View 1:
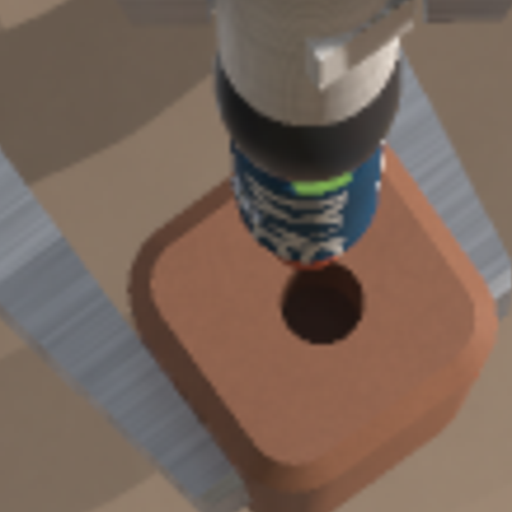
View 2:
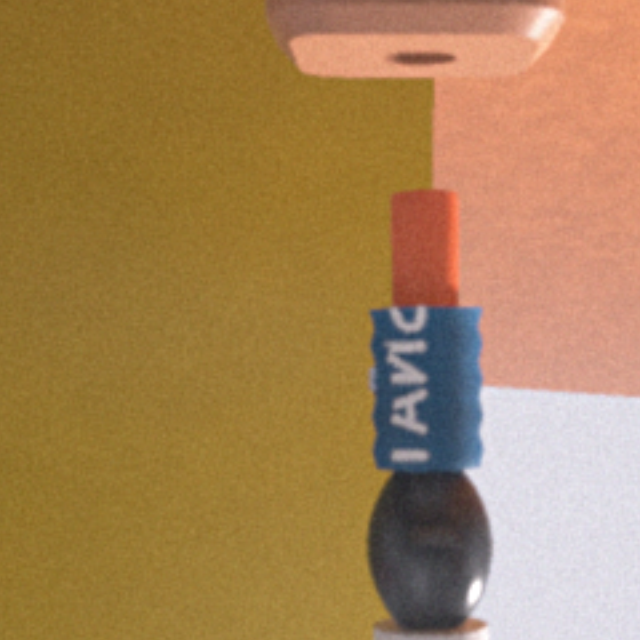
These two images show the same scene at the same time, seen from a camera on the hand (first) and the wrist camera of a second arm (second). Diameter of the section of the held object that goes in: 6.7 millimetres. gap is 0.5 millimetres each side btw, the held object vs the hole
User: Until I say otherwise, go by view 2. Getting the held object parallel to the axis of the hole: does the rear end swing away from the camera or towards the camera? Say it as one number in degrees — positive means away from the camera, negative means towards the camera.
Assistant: 3

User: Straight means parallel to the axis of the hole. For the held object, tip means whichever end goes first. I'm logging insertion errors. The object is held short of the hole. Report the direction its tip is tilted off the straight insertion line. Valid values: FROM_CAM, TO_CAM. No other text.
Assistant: FROM_CAM

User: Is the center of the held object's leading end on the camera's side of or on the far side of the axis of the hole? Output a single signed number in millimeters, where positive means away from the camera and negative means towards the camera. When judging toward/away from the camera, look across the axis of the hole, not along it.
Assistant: -3.5

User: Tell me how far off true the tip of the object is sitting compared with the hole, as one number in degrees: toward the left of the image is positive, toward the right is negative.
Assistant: 2°

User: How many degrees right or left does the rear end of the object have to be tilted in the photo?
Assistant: 2° left.

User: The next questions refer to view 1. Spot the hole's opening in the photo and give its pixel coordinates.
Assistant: [322, 302]

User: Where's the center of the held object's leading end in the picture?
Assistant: [306, 232]

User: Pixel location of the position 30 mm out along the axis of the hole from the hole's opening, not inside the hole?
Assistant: [331, 225]

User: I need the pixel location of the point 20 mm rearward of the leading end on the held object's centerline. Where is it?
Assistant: [307, 154]

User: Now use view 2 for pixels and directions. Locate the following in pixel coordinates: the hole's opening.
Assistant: [419, 58]

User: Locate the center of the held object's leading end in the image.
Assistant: [424, 194]

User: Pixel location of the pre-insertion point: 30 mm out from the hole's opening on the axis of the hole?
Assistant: [416, 358]

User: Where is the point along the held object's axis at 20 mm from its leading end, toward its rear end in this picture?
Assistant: [427, 395]

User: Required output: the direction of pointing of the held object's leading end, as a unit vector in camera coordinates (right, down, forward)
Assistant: [-0.02, -0.99, -0.11]

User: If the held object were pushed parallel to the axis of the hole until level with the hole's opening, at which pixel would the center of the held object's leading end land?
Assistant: [425, 52]

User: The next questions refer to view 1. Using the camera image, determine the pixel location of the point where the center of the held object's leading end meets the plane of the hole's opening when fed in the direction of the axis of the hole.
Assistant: [304, 266]

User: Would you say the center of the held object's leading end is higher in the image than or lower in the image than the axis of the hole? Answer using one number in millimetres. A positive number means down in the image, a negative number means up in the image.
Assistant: -3.2
